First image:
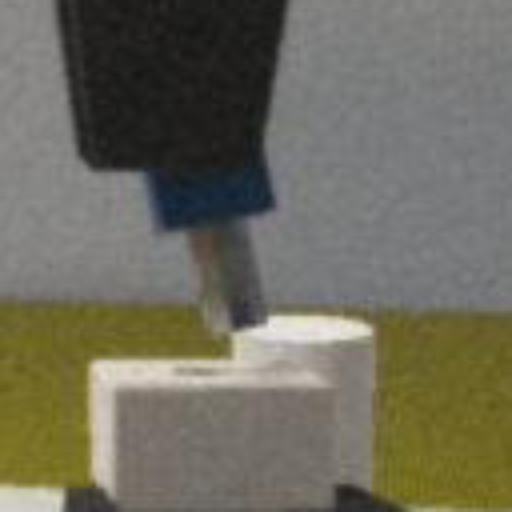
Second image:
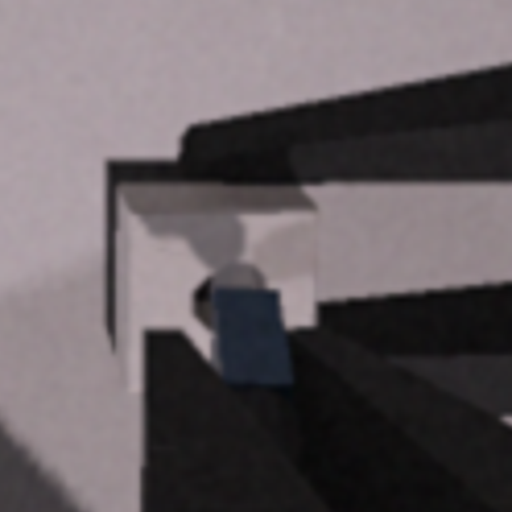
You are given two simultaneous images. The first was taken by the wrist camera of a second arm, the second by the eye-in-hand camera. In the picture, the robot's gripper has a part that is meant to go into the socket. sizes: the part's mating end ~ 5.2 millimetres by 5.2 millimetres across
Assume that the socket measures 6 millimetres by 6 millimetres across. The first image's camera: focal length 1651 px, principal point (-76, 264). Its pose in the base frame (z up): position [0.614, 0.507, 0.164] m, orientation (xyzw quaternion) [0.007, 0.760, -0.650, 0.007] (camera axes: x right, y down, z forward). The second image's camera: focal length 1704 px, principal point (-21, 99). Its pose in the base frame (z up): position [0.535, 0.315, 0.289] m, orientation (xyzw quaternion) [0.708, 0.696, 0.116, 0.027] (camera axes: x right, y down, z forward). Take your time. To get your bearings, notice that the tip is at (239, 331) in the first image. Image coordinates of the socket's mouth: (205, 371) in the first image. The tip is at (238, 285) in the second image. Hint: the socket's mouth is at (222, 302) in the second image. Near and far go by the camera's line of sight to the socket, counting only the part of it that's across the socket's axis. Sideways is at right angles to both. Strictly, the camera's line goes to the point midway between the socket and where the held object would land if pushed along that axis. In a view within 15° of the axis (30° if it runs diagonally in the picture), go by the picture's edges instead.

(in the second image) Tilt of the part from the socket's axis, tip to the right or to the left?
Right

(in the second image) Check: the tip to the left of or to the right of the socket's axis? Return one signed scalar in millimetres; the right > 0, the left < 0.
2.2

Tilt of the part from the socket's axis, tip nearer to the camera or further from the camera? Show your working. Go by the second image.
Tip at (238, 285)
20 mm back along its center line: (250, 396)
If it were straight, that would be at (278, 354)
The difference has a component of 25.6 px further from the camera
At about 10.97 px/mm, that's 25.6 / 10.97 = 2.3 mm
Its back end leans asin(2.3 / 20) = 7° that way, so its tip points nearer to the camera
Answer: Nearer

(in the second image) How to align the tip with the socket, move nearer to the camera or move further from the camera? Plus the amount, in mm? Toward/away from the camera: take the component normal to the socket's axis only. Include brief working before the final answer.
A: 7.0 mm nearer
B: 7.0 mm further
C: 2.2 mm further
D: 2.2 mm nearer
The second image: tip at (238, 285), socket at (222, 302)
The first image: tip at (239, 331), socket at (205, 371)
Let g be the gap along the axis, d the offset away from the second image's camera, and s the offset to the right in the second image
s ≈ 2.2 mm
In the second image it looks -0.8 mm out along the axis: 0.34 g + 0.94 d - 0.02 s = -0.8
In the first image it looks 3.7 mm out along the axis: 0.99 g - 0.07 d - 0.09 s = 3.7
Solving: g = 3.8 mm, d = -2.2 mm
Answer: C
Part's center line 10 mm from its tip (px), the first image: (215, 223)
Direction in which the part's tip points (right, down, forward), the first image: [0.20, 0.98, -0.06]
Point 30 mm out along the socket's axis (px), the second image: (282, 414)
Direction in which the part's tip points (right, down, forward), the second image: [0.09, -0.38, 0.92]
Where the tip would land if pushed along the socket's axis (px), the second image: (231, 274)
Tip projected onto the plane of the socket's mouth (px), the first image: (239, 372)

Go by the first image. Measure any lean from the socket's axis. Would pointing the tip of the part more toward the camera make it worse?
Yes

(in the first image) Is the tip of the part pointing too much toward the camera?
Yes
